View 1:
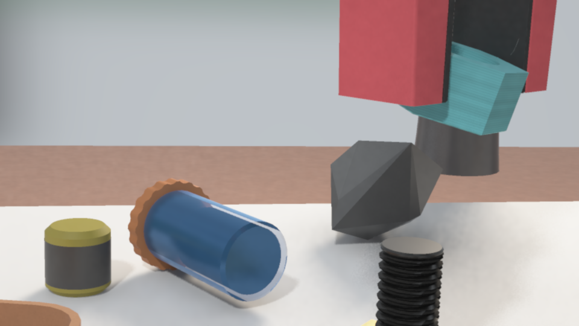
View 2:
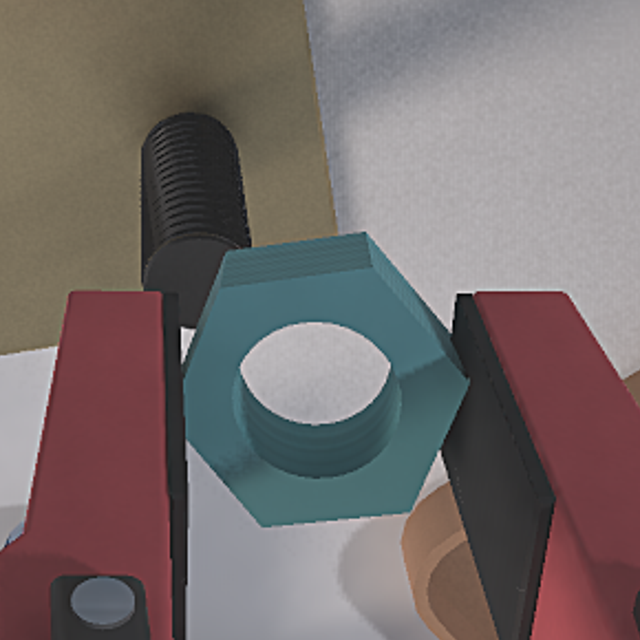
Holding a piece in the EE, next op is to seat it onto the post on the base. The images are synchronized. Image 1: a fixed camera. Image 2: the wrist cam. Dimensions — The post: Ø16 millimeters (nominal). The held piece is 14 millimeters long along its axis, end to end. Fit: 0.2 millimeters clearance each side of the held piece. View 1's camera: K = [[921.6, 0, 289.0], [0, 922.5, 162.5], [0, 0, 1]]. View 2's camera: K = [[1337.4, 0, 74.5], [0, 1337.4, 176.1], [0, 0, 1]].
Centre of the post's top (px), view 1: (411, 245)
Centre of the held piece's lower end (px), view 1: (441, 111)
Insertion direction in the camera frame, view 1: [-0.04, 0.98, 0.20]
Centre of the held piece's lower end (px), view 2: (314, 353)
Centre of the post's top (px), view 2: (199, 284)
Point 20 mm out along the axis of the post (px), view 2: (205, 370)
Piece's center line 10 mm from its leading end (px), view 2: (315, 387)
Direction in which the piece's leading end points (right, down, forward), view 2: [0.16, -0.22, 0.96]
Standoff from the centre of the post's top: 35 mm
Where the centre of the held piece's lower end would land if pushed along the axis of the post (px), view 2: (282, 200)
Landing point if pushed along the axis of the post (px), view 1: (430, 266)

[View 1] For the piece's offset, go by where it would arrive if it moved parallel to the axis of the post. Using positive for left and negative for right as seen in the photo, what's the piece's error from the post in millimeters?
-5 mm

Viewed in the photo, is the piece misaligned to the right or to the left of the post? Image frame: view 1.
Right

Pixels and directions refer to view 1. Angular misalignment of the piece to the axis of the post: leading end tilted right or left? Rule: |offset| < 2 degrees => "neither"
Left

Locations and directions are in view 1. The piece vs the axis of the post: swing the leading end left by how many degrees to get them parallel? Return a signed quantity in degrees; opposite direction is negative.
-16

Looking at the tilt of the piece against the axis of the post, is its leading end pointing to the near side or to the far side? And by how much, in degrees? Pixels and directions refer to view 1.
Far side, 3 degrees

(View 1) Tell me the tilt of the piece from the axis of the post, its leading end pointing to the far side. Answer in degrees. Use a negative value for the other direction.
3

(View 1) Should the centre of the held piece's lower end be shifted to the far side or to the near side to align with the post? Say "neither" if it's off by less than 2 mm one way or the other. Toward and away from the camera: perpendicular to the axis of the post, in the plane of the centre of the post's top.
Far side

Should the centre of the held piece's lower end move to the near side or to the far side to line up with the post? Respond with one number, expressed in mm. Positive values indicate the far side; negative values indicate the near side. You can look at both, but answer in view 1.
16
